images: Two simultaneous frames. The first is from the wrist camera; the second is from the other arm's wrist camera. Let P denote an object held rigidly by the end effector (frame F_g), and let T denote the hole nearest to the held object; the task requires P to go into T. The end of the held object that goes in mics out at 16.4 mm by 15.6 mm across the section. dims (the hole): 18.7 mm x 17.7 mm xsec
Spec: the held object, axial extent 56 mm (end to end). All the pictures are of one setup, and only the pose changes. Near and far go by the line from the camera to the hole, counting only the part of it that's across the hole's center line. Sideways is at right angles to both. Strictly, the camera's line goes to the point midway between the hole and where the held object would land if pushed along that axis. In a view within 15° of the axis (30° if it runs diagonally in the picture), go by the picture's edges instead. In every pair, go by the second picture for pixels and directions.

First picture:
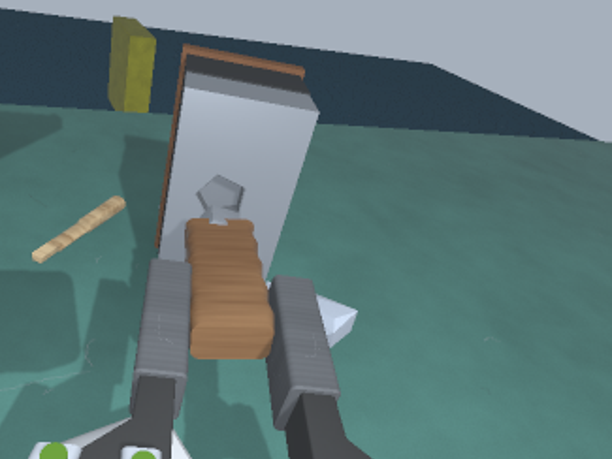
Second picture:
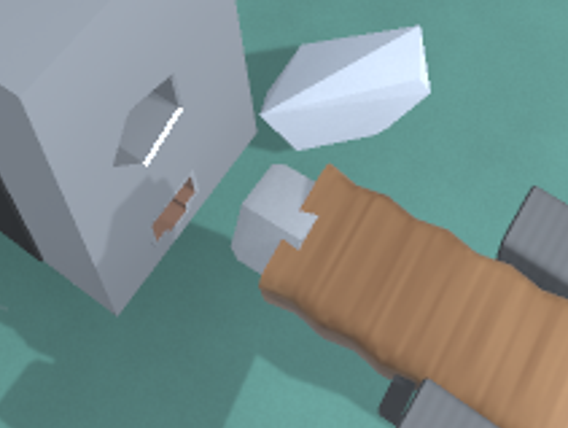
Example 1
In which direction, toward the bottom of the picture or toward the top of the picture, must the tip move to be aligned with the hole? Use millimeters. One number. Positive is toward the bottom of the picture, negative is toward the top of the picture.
-1.5
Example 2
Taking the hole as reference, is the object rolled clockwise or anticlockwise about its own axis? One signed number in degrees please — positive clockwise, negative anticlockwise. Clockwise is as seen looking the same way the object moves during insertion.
-7
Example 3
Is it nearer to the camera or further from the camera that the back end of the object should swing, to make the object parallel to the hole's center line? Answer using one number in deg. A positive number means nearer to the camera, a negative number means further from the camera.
+2
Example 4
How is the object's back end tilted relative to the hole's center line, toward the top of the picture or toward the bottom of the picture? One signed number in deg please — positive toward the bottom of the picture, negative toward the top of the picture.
-2

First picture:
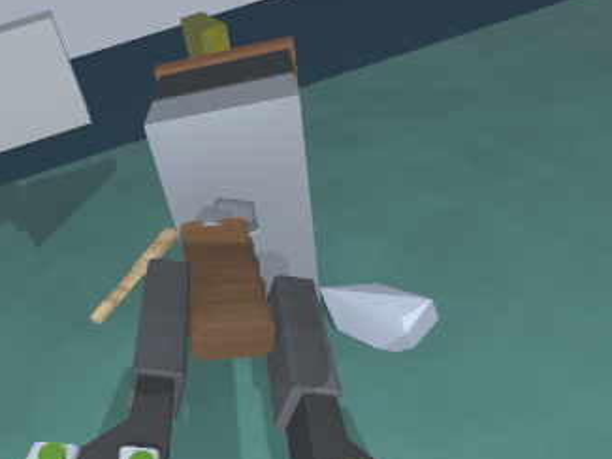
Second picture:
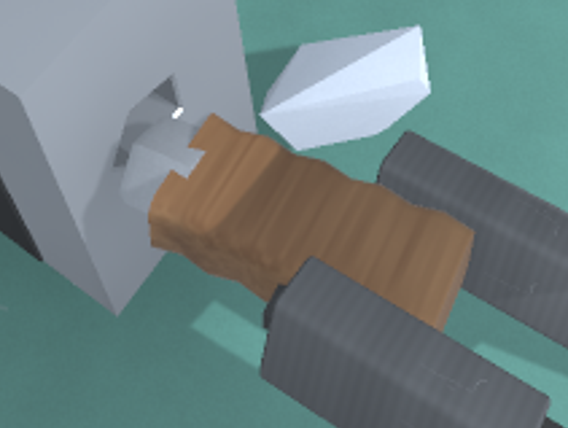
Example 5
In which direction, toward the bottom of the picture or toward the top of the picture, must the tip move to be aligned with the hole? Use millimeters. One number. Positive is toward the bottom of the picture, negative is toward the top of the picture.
-5.3
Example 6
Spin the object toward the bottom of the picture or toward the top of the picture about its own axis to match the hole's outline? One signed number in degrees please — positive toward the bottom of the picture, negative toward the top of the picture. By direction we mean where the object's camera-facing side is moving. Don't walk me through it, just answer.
+10
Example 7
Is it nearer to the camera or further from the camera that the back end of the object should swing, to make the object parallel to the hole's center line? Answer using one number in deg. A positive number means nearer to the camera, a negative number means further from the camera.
+2
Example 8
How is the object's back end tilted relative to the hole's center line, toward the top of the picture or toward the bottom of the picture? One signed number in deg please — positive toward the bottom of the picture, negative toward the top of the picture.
-8

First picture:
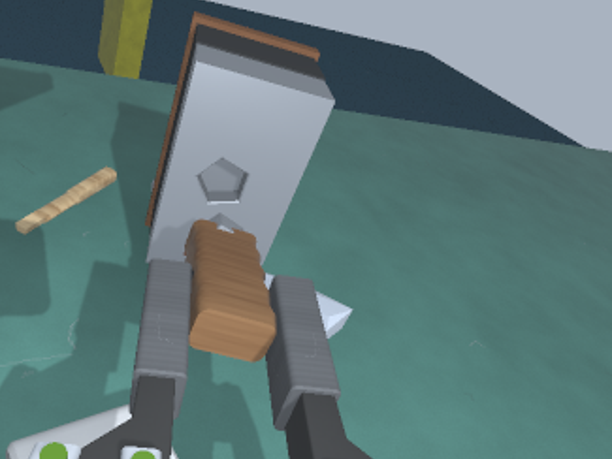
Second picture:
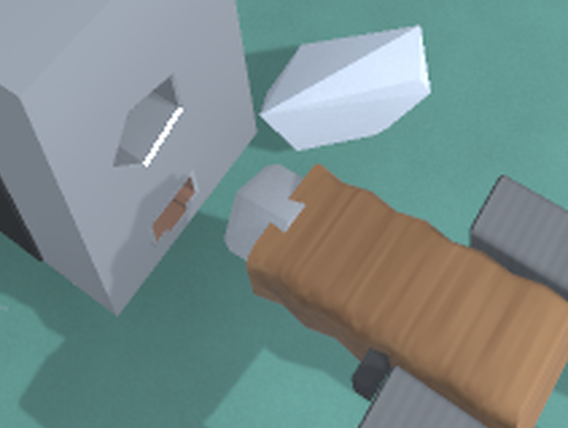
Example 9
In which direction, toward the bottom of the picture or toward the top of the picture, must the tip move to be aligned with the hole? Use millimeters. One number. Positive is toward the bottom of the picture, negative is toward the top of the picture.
-2.0
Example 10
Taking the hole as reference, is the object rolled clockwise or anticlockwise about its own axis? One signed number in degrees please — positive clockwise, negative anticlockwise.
+4
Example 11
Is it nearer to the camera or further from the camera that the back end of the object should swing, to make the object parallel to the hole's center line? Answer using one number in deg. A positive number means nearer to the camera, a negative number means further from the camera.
-7
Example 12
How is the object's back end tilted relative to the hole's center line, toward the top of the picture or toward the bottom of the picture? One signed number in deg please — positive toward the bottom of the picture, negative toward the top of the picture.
-3
